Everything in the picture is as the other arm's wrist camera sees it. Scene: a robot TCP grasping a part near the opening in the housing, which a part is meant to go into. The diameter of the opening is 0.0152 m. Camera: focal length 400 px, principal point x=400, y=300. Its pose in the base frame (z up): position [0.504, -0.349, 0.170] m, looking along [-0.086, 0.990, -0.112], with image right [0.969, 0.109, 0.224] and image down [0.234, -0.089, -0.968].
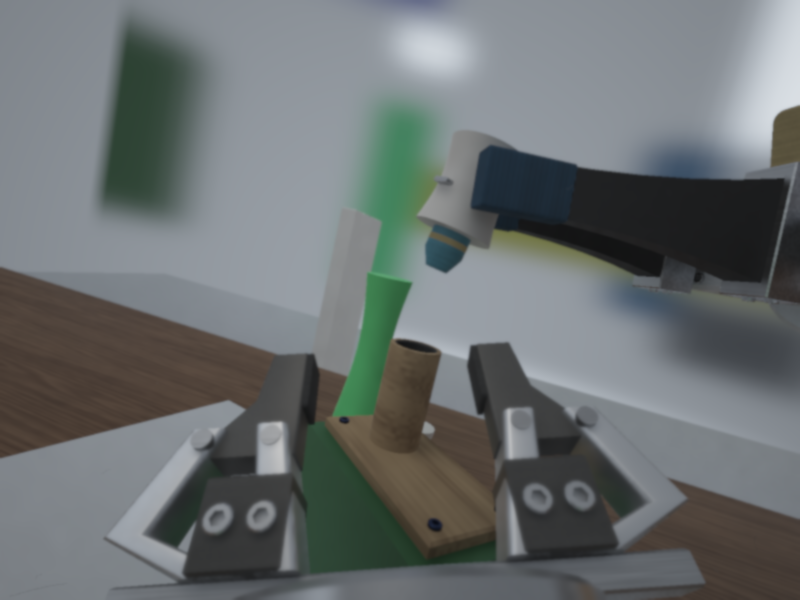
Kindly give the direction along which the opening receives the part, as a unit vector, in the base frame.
[0.00, 0.00, -1.00]
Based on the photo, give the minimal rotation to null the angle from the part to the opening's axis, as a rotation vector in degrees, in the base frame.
[3, -11, 0]
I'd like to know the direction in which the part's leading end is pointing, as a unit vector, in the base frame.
[-0.19, -0.04, -0.98]
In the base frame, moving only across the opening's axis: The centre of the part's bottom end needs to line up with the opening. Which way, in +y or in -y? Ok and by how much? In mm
+y, 2.1 mm
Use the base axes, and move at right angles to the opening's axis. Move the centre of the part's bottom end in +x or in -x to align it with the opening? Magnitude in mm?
-x, 0.5 mm
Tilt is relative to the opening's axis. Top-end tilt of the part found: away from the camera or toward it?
The top end is tilted 2° away from the camera.
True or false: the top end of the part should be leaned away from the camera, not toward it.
False
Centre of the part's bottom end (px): x=435, y=269
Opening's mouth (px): x=416, y=346
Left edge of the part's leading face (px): x=425, y=264
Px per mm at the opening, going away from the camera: 0.6
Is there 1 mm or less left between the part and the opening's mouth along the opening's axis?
No
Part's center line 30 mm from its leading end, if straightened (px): x=455, y=188
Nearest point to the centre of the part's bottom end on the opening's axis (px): x=434, y=268
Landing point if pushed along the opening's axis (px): x=417, y=347
